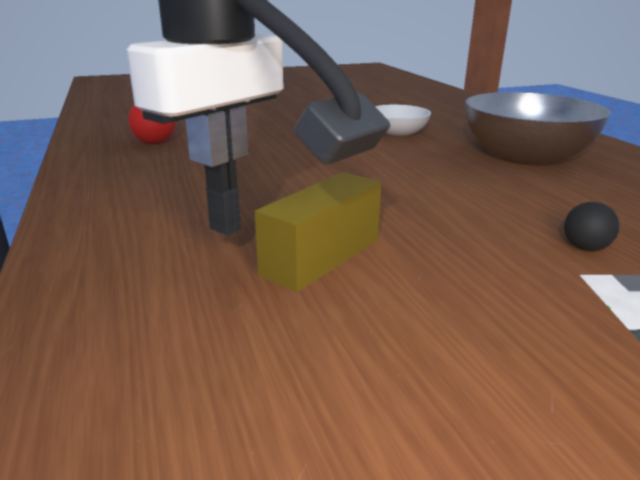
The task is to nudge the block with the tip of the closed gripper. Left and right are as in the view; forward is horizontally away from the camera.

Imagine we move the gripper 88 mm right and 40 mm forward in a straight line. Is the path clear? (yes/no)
no
